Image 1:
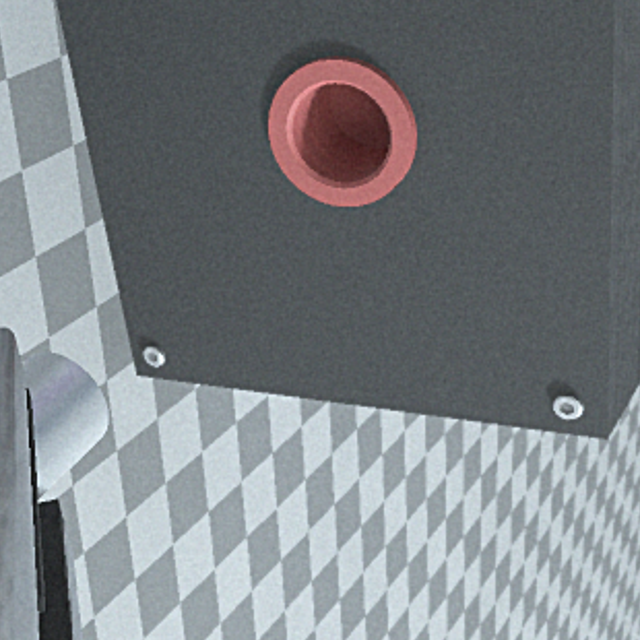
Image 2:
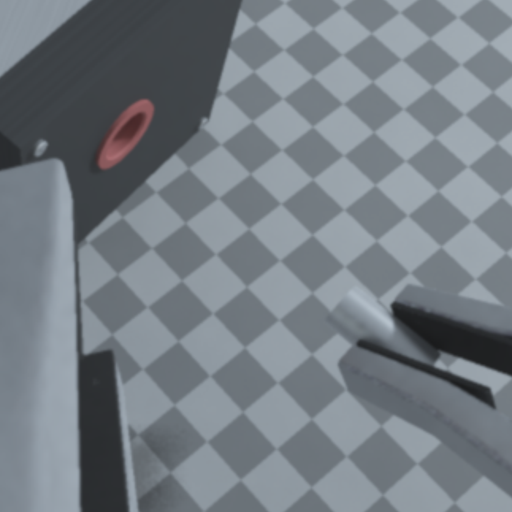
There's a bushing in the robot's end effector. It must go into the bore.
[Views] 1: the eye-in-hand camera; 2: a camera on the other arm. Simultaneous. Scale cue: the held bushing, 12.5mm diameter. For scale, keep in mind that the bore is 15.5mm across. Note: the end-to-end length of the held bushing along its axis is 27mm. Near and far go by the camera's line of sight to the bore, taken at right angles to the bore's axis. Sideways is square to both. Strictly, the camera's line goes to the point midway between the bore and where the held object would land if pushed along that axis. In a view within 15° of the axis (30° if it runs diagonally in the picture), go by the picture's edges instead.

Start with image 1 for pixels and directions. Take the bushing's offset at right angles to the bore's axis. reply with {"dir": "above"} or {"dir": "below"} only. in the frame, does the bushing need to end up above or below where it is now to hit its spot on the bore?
{"dir": "above"}
